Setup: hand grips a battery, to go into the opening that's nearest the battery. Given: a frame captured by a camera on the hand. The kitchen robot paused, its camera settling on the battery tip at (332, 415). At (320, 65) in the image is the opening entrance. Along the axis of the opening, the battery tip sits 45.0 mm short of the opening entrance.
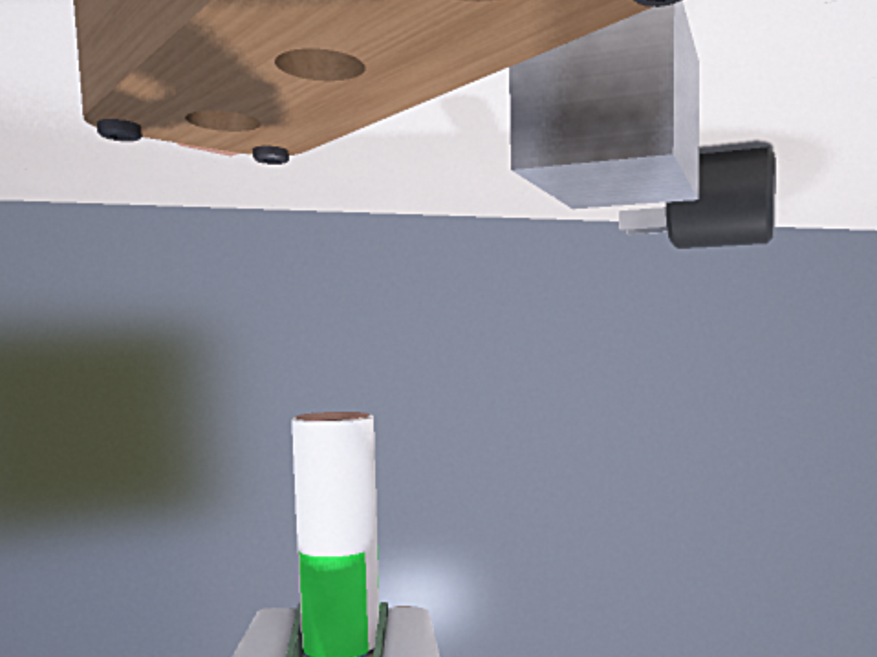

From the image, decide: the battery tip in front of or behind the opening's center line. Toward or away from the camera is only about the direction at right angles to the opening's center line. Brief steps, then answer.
Tip at (332, 415), opening at (320, 65)
Gap along the axis ≈ 45.0 mm
Pushed straight in, it lands at (315, 57)
Its miss has a component of 8.2 px toward the viewer
Scale that way ≈ 2.9 px/mm
Offset = 8.2 / 2.9 = 2.8 mm
Final answer: in front
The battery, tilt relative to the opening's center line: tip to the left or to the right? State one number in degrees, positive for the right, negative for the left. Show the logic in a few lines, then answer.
Tip at (332, 415)
30 mm back along its center line: (341, 632)
If it were straight, that would be at (343, 633)
The difference has a component of 1.8 px to the left
At about 7.53 px/mm, that's 1.8 / 7.53 = 0.2 mm
Its rear end leans asin(0.2 / 30) = 0° that way
Final answer: 0
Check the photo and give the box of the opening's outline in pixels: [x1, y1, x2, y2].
[274, 48, 365, 81]
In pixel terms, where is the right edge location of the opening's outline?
(365, 68)
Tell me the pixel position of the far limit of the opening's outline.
(321, 80)
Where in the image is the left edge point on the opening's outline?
(274, 62)
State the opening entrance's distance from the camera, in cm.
11.0 cm
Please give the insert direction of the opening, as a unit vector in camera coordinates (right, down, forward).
[-0.02, -0.99, -0.12]
